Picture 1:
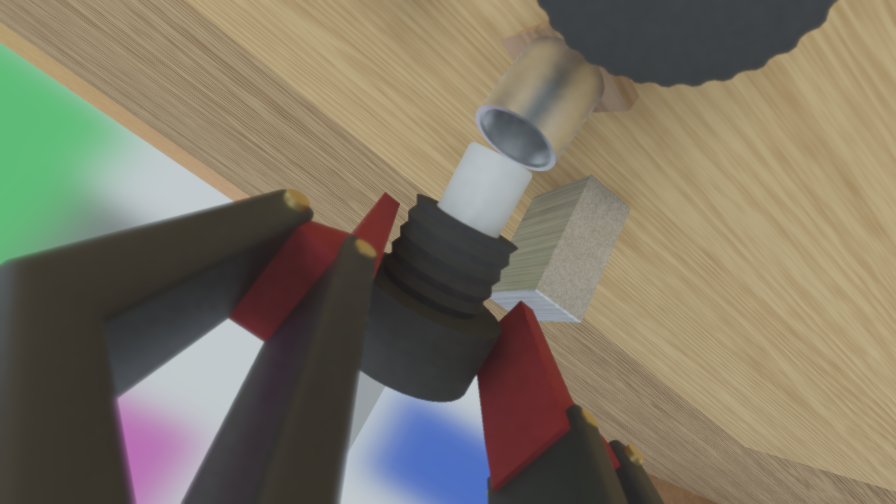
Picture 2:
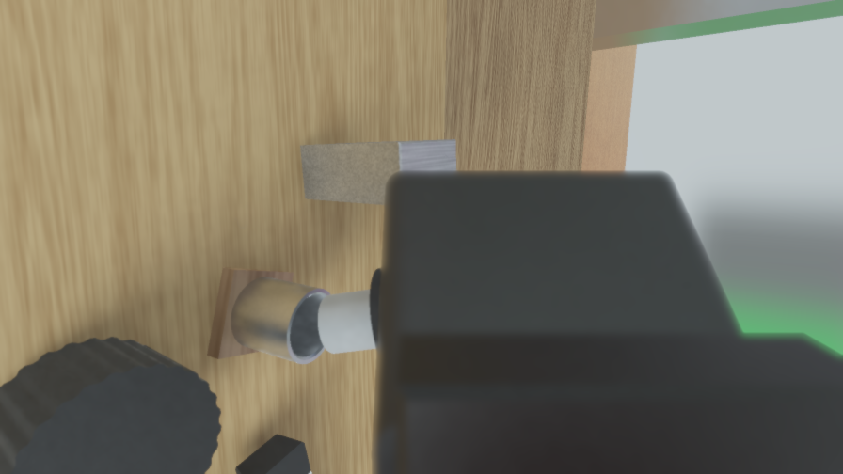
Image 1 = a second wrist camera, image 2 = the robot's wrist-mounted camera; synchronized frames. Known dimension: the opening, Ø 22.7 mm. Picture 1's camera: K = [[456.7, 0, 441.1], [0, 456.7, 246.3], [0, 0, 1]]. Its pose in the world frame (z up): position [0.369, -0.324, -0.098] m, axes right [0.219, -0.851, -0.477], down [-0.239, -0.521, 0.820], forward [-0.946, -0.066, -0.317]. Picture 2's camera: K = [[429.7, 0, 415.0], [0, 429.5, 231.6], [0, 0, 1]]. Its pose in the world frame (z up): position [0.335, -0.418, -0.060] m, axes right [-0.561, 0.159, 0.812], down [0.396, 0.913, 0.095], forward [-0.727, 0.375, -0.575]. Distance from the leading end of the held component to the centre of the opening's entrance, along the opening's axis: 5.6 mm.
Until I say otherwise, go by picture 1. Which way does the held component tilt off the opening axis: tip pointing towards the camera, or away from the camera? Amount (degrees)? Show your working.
If it were straight, the held component would be seen about 67° from end-on
It's seen about 87° from end-on
Its tail end leans 87 - 67 = 20° away from the camera, so its tip points towards the camera
Final answer: towards, 20°

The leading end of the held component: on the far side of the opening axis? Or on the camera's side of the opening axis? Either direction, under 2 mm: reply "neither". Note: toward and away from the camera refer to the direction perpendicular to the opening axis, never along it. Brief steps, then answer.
Picture 1: tip at [502, 157], opening at [514, 139]
Picture 2: tip at [329, 324], opening at [313, 325]
Let g be the gap along the axis, d the offset away from picture 1's camera, and s the offset to the right in picture 1
s ≈ 0.3 mm
In picture 1 it looks 6.1 mm out along the axis: 0.9 g + 0.44 d = 6.1
In picture 2 it looks -2.0 mm across the axis (down is positive): -0.72 d - 0.69 s = -2.0
Solving: g = 5.6 mm, d = 2.5 mm
Final answer: far side

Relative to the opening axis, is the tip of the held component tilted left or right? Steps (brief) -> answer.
Tip at [502, 157]
50 mm back along its center line: [423, 302]
If it were straight, that would be at [400, 297]
The difference has a component of 23.2 px right
At about 3.42 px/mm, that's 23.2 / 3.42 = 6.8 mm
Its tail end leans asin(6.8 / 50) = 8° that way, so its tip points left
Final answer: left
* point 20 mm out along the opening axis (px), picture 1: [474, 193]
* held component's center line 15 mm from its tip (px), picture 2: [369, 319]
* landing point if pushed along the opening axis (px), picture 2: [317, 321]
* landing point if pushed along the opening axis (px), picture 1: [512, 143]

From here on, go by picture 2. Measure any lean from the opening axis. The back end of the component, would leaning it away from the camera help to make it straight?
No

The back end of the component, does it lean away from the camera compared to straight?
Yes
